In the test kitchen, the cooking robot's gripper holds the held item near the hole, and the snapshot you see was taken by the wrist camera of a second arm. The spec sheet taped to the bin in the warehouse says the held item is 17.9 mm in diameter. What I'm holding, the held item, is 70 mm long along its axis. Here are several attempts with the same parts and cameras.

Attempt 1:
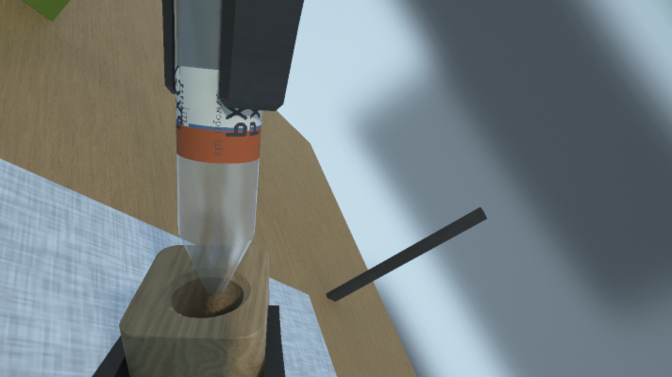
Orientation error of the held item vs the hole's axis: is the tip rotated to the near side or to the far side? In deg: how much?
3 degrees to the near side
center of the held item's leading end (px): (215, 290)
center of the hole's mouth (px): (207, 290)
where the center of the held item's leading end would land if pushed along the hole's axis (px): (216, 295)
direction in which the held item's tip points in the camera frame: [-0.08, 0.92, 0.39]

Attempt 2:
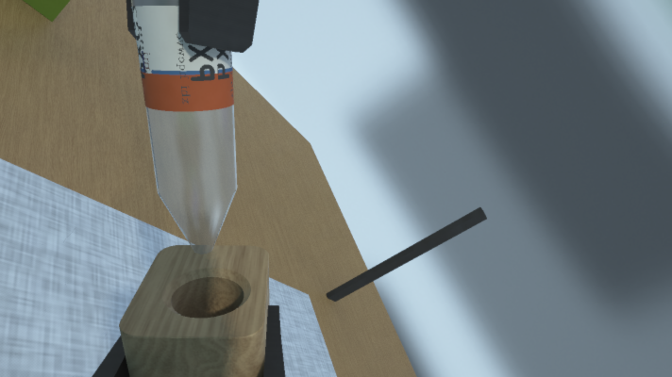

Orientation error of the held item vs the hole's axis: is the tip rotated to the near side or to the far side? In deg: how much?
0 degrees
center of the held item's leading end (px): (203, 249)
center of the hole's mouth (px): (207, 290)
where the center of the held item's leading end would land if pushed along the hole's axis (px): (206, 290)
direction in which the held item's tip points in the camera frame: [-0.01, 0.89, 0.46]

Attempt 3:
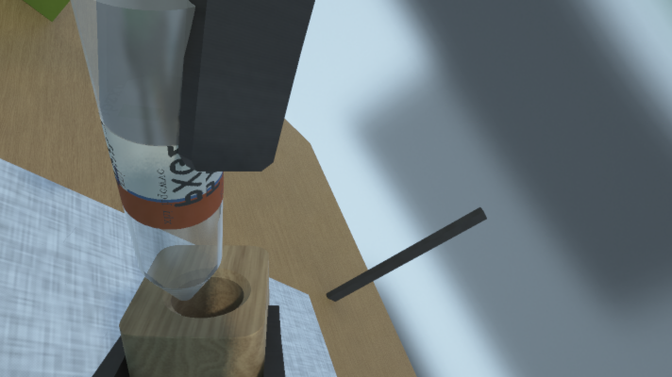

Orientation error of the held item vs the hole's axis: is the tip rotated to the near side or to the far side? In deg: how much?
24 degrees to the far side
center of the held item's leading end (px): (184, 292)
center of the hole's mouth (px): (207, 290)
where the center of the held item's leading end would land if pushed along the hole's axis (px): (185, 302)
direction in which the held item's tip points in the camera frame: [-0.12, 0.63, 0.77]

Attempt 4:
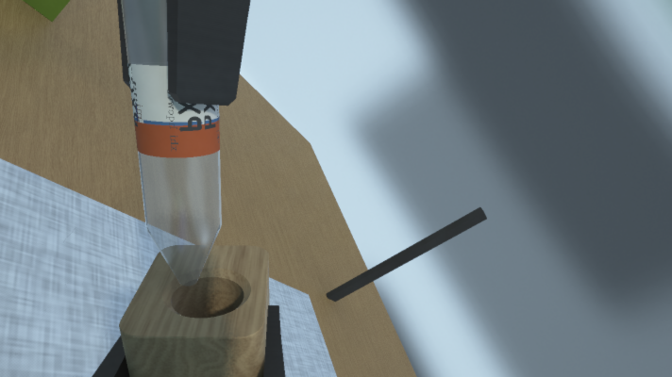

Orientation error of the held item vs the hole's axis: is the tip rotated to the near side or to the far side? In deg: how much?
2 degrees to the near side
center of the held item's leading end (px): (188, 281)
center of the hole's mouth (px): (207, 290)
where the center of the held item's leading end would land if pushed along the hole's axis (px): (189, 287)
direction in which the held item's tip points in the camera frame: [-0.04, 0.91, 0.42]

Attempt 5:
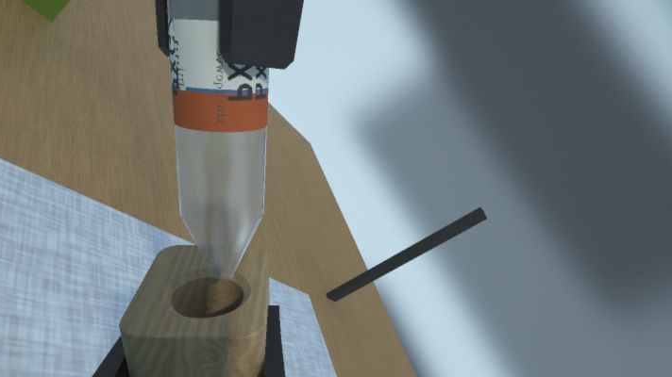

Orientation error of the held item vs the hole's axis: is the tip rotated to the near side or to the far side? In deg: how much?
1 degree to the near side
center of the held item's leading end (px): (223, 275)
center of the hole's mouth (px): (207, 290)
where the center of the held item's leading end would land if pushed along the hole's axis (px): (225, 308)
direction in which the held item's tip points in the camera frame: [-0.05, 0.90, 0.43]

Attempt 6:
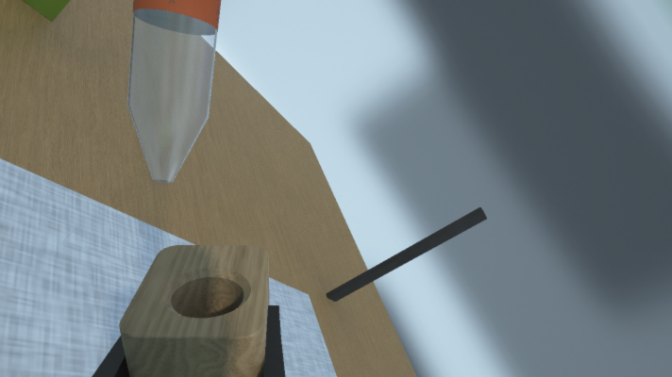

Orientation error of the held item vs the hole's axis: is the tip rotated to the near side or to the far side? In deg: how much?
12 degrees to the near side
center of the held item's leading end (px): (162, 181)
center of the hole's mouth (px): (207, 290)
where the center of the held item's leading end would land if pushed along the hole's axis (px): (175, 280)
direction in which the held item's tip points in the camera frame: [-0.15, 0.96, 0.23]

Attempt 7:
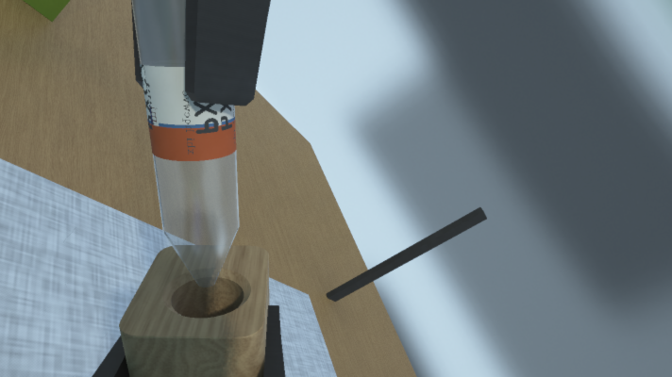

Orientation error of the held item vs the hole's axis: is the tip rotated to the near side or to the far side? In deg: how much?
0 degrees
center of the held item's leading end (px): (206, 282)
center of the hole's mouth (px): (207, 290)
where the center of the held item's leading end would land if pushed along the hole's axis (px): (207, 290)
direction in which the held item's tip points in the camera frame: [-0.01, 0.89, 0.46]

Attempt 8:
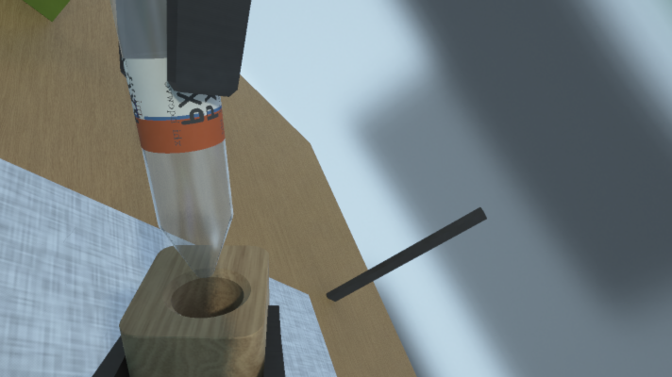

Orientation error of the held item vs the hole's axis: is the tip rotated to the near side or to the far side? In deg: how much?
1 degree to the far side
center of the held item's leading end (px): (205, 273)
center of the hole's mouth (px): (207, 290)
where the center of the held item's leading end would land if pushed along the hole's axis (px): (206, 286)
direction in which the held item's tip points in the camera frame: [0.05, 0.87, 0.48]
